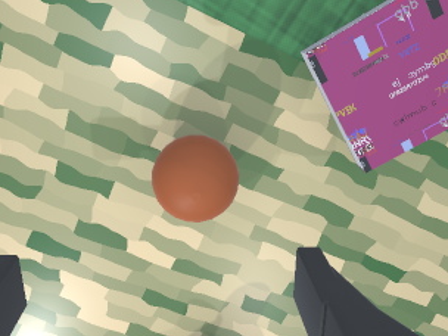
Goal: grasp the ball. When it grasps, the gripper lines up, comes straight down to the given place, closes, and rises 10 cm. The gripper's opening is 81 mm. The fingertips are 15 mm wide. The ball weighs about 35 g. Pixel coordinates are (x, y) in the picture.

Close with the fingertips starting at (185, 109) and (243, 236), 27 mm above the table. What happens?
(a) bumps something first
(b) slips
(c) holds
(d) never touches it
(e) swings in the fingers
c
